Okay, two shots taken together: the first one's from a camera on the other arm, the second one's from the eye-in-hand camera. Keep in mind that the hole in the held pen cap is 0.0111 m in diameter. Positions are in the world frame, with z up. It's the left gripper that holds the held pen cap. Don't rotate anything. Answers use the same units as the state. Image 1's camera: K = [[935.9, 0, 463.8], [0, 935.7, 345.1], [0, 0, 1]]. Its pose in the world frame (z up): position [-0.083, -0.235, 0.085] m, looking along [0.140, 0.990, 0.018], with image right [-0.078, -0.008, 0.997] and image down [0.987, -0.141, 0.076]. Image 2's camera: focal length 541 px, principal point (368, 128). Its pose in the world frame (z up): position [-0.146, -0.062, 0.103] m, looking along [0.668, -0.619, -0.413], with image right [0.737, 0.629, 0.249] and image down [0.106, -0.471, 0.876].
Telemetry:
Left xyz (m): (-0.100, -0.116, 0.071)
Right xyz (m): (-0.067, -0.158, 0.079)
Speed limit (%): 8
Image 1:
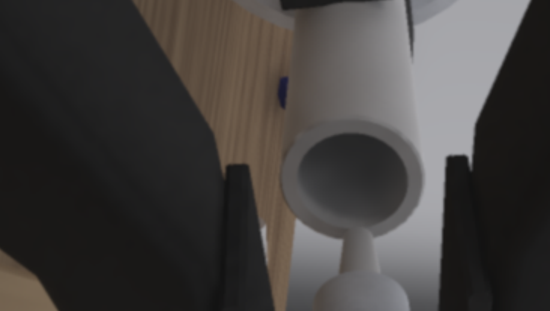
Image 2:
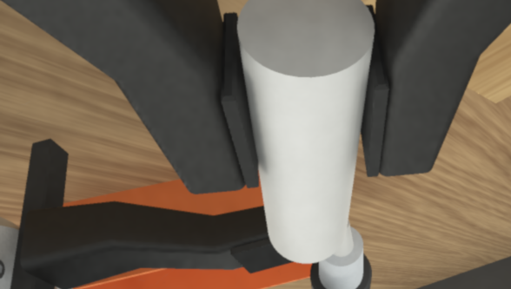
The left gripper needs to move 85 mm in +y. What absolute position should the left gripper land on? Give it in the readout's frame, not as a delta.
(-0.100, -0.031, 0.071)
